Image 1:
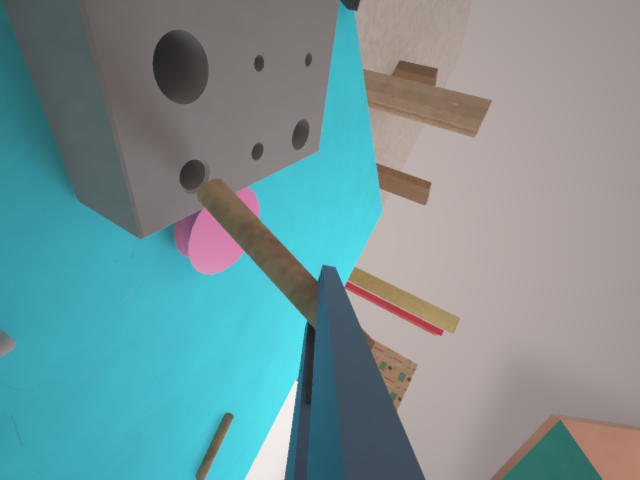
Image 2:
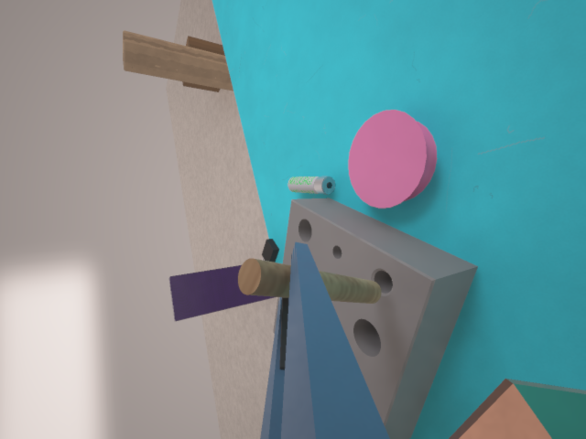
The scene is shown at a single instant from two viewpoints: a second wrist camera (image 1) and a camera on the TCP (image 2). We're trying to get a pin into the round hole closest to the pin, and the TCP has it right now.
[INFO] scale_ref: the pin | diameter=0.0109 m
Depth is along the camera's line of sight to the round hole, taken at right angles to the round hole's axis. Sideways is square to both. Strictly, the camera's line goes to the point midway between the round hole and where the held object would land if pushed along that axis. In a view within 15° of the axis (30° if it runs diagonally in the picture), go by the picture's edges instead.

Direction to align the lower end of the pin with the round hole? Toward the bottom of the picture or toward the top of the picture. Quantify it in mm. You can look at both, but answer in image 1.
2.2 mm up
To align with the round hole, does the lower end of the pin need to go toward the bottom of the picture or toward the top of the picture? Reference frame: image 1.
Up
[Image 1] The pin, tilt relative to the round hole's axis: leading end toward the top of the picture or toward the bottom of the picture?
Up
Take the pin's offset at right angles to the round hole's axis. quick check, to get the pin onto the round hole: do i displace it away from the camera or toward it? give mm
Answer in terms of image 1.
away from the camera, 3.4 mm
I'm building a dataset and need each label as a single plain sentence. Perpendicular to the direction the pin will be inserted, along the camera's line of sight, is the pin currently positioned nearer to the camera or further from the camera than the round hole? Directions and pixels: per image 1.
It is positioned nearer to the camera.
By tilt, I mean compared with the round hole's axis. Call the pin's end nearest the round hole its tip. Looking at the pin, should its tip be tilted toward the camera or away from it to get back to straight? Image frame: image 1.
away
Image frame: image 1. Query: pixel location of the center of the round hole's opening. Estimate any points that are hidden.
(195, 176)
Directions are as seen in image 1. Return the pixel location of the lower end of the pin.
(210, 190)
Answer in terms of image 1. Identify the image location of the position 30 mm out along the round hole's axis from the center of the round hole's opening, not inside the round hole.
(258, 205)
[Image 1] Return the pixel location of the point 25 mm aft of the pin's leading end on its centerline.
(257, 240)
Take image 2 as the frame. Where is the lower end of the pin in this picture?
(370, 292)
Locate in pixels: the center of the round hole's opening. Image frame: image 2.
(381, 282)
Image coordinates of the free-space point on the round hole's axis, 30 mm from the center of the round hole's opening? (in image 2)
(337, 294)
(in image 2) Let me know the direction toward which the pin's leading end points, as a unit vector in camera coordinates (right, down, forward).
[0.68, 0.24, 0.69]
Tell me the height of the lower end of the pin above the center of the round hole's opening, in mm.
12.1
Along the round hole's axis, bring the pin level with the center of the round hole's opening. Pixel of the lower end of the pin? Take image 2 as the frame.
(387, 287)
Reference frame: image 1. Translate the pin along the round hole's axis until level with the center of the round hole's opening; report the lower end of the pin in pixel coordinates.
(186, 178)
